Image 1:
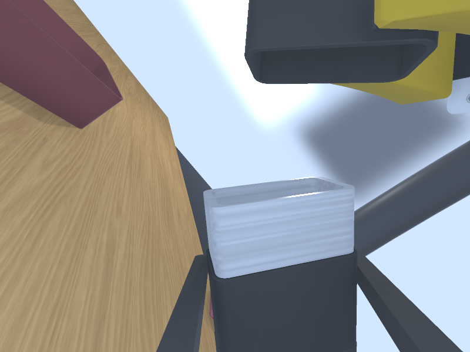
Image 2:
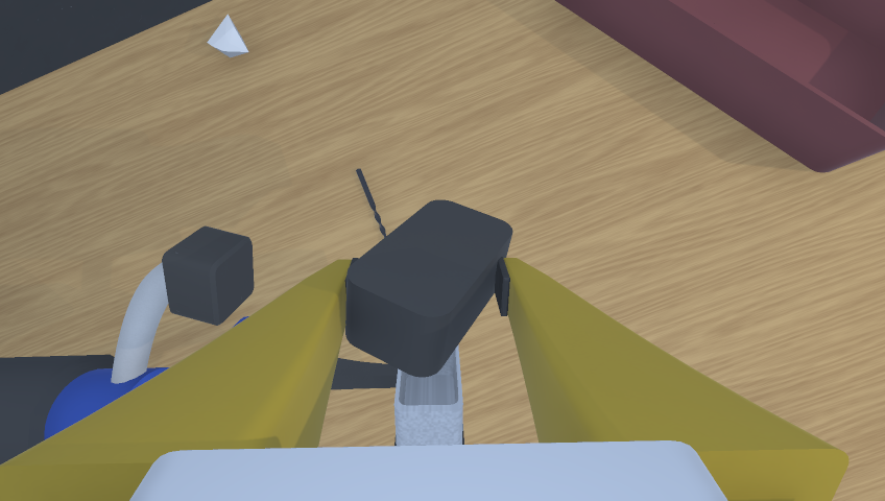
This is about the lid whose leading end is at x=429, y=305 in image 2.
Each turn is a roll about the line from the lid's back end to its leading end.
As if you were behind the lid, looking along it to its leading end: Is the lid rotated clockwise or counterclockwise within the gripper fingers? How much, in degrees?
Clockwise, 28.9 degrees
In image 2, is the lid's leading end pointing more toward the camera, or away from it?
Away
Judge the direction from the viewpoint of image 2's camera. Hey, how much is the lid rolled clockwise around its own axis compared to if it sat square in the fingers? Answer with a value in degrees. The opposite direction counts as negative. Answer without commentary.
28.9
